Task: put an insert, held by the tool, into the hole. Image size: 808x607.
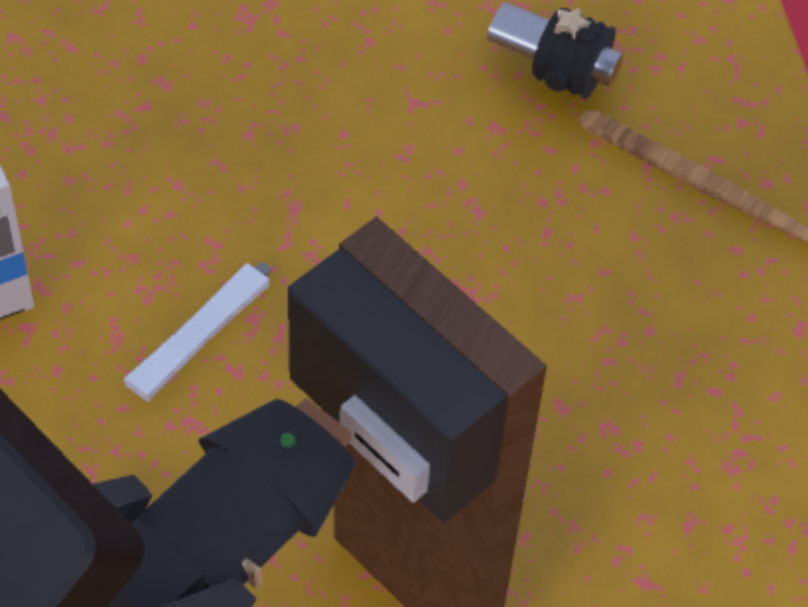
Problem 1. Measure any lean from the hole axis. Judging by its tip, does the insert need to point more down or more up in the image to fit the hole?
down
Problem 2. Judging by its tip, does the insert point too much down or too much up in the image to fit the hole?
up
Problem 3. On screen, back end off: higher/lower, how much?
Lower, 5°
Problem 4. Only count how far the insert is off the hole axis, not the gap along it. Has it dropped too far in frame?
No
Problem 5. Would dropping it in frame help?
Yes
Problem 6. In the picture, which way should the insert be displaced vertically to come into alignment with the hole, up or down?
Down
